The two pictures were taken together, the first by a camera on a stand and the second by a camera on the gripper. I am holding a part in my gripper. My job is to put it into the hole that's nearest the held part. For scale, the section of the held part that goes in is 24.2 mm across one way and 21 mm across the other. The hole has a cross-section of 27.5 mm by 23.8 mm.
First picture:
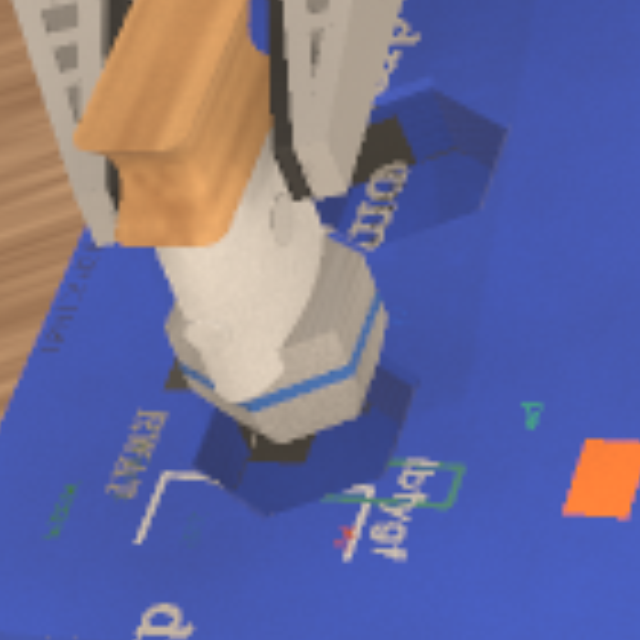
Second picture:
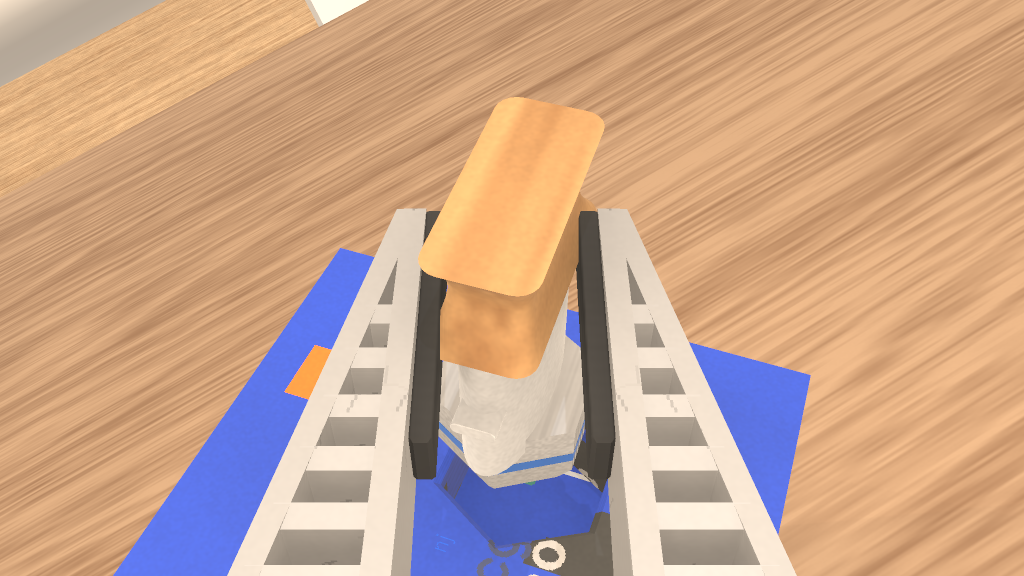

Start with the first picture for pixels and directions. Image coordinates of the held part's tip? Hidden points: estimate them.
x=302, y=385

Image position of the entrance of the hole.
x=300, y=420

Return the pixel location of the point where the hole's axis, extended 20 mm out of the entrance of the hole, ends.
x=247, y=305

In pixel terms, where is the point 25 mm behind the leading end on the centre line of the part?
x=237, y=230

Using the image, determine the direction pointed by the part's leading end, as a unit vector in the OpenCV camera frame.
[0.39, 0.79, 0.48]

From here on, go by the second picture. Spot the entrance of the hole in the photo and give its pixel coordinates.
x=528, y=468

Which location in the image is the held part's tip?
x=514, y=436

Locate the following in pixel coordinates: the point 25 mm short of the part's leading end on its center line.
x=515, y=334

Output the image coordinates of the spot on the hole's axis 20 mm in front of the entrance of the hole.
x=532, y=387

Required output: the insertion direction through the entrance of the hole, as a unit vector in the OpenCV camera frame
[-0.01, 0.69, 0.72]

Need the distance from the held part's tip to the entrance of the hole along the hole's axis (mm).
7

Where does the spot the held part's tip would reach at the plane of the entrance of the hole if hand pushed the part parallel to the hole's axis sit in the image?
x=513, y=461

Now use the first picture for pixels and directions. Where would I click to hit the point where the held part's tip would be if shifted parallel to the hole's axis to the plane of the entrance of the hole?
x=319, y=424

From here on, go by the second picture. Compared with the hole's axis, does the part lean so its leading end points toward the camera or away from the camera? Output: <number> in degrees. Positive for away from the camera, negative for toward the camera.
3

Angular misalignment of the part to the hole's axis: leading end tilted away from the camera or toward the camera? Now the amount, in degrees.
3° away

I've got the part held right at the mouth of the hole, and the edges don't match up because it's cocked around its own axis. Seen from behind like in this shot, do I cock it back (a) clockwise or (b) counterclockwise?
a

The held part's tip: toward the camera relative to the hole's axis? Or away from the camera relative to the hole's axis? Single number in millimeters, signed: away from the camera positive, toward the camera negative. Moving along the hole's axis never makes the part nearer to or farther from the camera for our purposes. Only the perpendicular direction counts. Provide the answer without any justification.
1

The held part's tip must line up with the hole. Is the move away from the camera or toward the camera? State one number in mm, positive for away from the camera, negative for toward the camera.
-1

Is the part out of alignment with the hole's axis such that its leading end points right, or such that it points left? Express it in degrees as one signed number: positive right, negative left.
0

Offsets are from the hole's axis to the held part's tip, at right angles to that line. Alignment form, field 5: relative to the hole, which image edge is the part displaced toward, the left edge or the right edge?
Left edge

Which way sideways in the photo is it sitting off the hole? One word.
left
